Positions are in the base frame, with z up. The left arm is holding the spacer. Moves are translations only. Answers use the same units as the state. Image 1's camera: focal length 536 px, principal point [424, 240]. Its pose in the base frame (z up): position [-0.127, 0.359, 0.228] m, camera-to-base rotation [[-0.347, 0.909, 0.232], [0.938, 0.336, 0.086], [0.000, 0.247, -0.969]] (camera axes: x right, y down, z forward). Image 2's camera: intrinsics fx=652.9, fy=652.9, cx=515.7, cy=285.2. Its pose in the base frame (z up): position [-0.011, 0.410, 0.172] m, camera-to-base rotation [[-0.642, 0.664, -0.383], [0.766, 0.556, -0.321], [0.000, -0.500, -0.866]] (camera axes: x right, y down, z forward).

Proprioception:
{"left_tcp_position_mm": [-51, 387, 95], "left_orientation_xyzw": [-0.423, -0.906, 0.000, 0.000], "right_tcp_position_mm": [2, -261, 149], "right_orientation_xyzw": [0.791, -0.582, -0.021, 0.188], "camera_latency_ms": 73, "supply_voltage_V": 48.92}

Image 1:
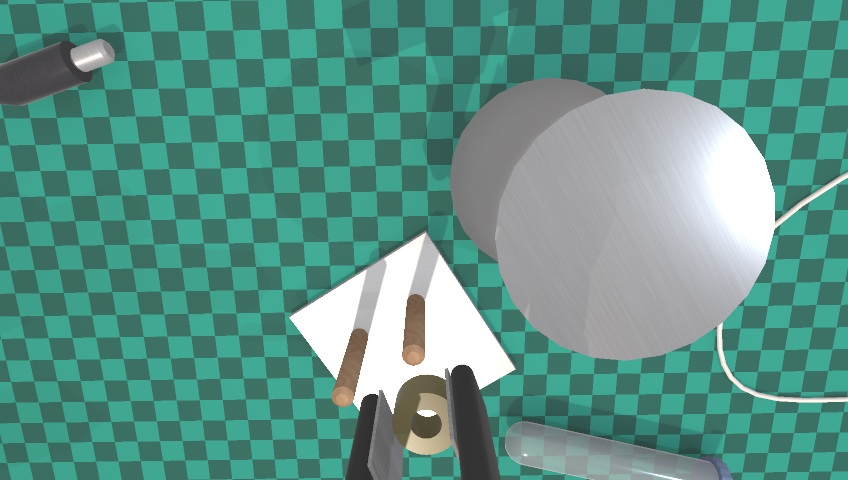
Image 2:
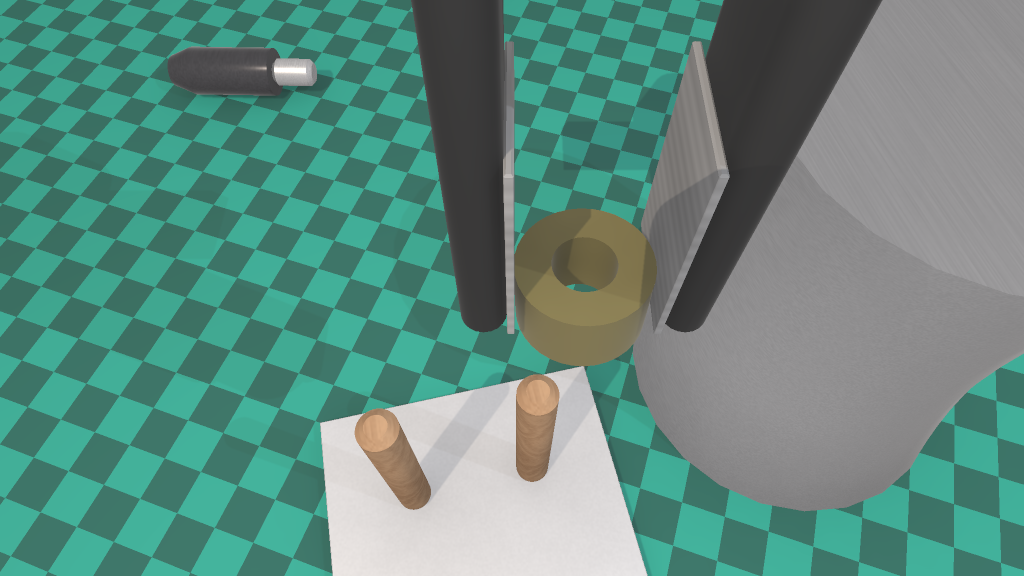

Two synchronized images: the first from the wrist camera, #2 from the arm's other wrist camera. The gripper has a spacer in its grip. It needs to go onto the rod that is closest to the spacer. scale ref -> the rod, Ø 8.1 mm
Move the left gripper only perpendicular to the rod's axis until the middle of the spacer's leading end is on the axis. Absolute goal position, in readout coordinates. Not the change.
[-48, 383, 95]
